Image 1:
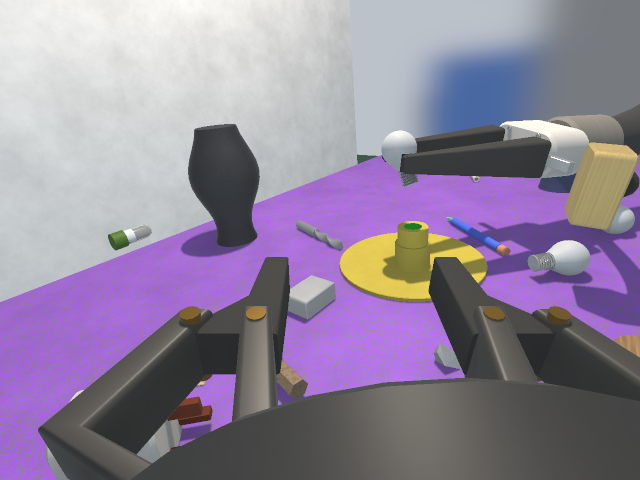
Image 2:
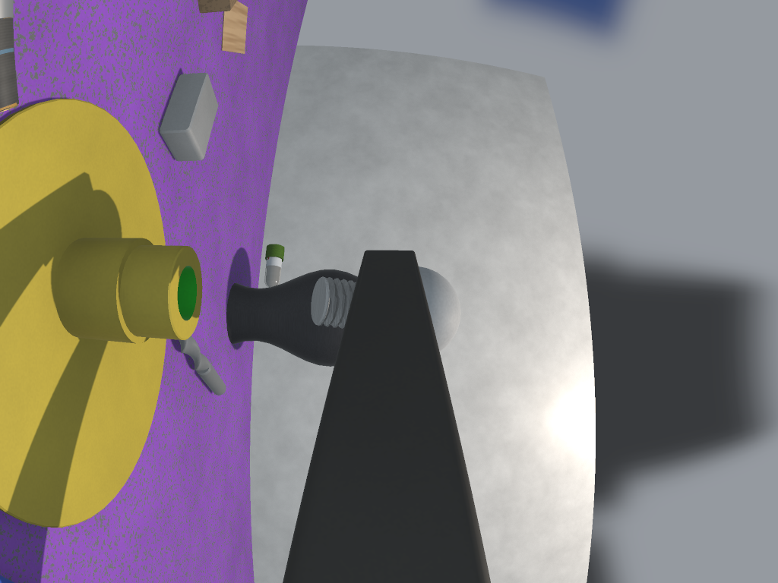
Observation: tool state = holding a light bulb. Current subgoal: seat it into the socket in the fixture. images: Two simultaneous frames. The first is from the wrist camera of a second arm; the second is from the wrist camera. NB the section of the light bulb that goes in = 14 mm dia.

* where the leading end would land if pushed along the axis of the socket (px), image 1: (410, 226)
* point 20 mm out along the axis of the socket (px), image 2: (255, 296)

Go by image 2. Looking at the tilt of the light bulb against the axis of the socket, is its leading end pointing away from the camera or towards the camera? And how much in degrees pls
towards, 21°

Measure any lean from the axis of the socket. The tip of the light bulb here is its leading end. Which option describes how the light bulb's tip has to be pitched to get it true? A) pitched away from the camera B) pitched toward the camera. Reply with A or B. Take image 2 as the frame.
A
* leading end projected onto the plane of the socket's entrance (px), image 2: (189, 294)

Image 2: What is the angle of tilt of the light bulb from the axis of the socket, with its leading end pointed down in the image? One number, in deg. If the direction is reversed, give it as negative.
-5

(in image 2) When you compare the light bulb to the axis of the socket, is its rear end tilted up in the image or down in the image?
down
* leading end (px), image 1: (411, 184)
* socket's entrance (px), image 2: (187, 293)
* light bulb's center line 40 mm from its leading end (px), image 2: (437, 315)
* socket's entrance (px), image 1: (412, 226)

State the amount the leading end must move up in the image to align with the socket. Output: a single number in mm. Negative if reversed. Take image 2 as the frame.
0.5
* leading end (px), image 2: (318, 300)
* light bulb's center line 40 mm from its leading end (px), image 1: (395, 138)
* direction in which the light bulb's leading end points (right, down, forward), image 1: [0.36, 0.92, 0.15]
